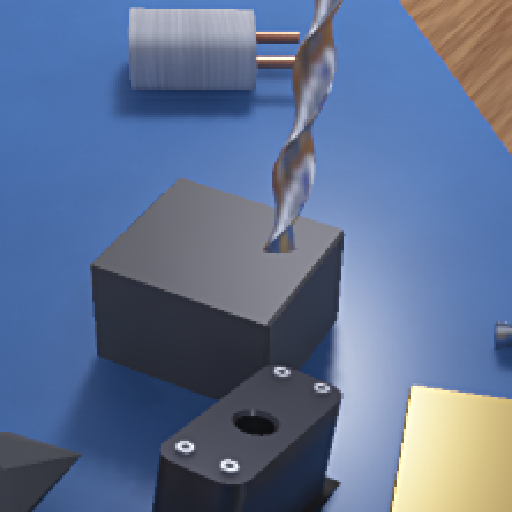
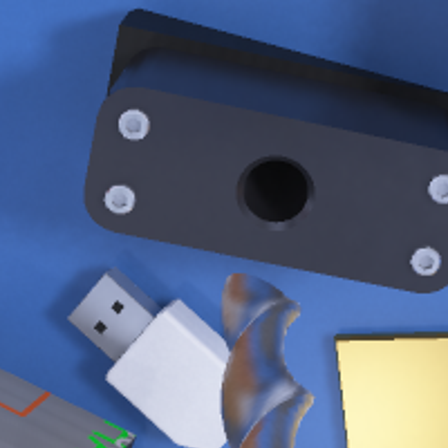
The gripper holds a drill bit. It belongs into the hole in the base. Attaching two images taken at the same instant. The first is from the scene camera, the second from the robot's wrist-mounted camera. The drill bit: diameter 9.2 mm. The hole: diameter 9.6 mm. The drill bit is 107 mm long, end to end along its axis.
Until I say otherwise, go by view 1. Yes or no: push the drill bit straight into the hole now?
No. Tilt the drill bit's rear end 4 degrees closer to the camera, pivoting on its leading end. Move the drill bit 1.6 mm right. Then guide it straight in.
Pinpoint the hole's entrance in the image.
[255, 422]
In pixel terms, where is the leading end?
[279, 249]
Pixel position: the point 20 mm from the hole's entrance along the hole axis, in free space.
[268, 349]
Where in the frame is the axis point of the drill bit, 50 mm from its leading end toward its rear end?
[321, 28]
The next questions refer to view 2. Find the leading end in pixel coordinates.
[260, 297]
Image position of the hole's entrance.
[275, 193]
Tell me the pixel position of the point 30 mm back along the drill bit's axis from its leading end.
[268, 412]
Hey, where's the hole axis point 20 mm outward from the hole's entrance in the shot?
[269, 238]
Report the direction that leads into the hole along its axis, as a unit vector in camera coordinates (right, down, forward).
[-0.03, -0.26, 0.96]
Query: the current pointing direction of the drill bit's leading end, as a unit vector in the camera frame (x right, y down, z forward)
[-0.11, -0.26, 0.96]
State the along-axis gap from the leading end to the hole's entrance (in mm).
45.1 mm
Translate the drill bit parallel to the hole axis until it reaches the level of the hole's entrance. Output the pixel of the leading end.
[275, 182]
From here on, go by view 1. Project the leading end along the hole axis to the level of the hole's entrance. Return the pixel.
[249, 420]
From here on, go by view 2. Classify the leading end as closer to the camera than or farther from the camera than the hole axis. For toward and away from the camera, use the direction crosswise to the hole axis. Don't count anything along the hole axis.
Closer
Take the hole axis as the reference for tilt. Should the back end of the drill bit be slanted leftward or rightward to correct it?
It should be slanted leftward.
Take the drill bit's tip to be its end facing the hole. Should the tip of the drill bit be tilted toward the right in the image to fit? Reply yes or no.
yes
